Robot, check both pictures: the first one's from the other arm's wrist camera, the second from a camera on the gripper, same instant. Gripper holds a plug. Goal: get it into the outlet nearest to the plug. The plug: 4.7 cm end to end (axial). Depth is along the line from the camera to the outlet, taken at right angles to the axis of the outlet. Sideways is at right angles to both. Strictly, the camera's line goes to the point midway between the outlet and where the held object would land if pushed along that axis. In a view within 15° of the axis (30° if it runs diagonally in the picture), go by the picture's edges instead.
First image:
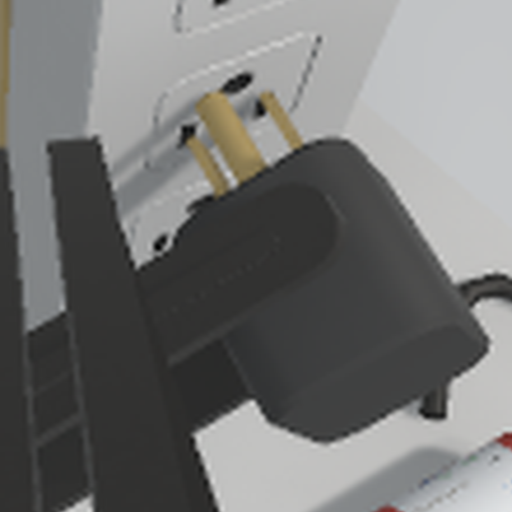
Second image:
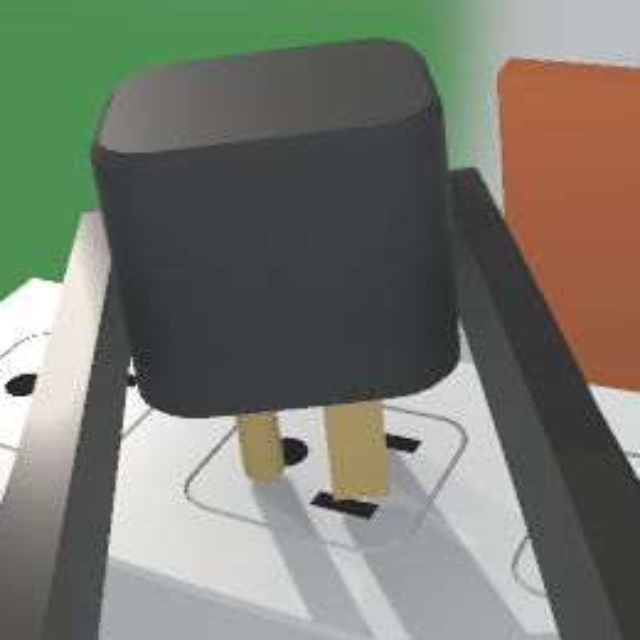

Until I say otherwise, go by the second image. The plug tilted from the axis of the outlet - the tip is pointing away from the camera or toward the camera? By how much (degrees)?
Toward, 0.8 degrees

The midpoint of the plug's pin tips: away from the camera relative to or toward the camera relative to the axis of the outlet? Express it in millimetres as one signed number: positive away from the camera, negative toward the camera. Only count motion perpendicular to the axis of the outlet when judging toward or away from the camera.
-1.4

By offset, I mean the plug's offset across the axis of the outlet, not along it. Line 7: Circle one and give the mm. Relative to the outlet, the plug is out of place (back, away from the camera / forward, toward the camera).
Forward, toward the camera, 1.4 mm

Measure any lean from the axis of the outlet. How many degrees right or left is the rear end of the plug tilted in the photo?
1.6° left.

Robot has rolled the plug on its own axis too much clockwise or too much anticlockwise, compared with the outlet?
anticlockwise
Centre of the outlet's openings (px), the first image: (230, 104)
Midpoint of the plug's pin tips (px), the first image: (220, 110)
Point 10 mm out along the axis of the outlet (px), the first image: (262, 159)
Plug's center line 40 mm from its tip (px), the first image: (360, 345)
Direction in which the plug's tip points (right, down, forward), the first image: [-0.37, -0.79, 0.49]
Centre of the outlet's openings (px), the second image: (328, 462)
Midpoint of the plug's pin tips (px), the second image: (314, 466)
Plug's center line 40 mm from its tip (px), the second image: (272, 150)
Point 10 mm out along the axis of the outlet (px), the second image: (322, 393)
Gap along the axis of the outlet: 0.7 mm
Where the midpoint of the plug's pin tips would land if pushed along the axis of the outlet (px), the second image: (315, 471)
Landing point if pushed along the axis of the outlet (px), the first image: (218, 106)

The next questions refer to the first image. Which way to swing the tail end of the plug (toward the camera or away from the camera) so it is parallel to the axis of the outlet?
Away

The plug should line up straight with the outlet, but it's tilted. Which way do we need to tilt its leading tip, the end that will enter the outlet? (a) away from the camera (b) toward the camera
b

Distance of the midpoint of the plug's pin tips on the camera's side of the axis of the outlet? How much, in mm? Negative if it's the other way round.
1.4

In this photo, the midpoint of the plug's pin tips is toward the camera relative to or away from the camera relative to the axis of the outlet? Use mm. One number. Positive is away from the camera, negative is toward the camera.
-1.4
